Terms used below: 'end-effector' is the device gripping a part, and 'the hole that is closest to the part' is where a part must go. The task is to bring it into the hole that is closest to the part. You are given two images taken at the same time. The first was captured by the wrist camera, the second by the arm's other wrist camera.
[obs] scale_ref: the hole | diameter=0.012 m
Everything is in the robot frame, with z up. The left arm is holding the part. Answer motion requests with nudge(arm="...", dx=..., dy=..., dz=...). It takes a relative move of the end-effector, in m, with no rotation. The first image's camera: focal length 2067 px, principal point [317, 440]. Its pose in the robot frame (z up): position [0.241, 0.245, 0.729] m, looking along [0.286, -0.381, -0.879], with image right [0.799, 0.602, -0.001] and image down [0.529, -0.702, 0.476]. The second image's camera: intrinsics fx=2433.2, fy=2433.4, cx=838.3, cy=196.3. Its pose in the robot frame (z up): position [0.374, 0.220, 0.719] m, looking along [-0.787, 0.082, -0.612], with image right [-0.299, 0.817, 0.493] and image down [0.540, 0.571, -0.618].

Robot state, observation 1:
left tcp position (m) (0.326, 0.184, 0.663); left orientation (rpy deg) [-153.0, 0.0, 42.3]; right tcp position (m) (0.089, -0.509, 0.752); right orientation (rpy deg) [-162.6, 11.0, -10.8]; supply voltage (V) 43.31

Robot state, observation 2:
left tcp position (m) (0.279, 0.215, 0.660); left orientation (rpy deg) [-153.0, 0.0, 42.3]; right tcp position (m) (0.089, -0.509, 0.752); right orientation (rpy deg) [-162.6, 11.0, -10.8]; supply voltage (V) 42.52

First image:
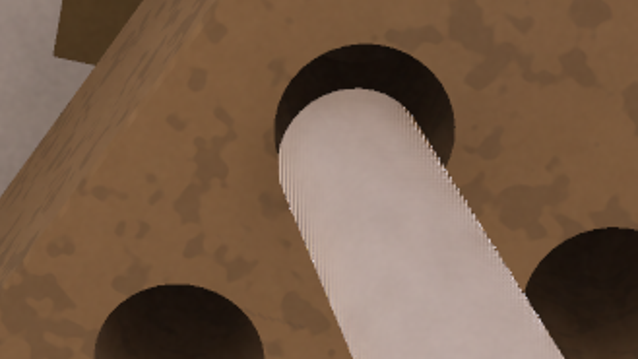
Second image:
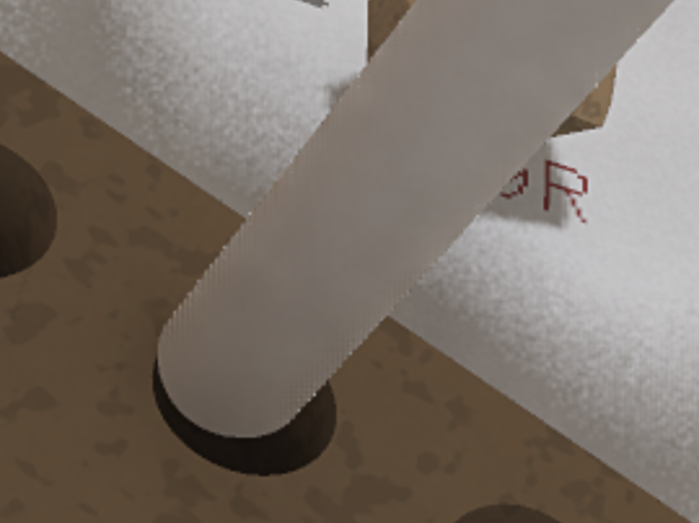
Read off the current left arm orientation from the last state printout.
[-153.0, 0.0, 42.3]
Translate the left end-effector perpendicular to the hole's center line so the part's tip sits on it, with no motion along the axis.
nudge(arm="left", dx=0.000, dy=0.002, dz=0.000)
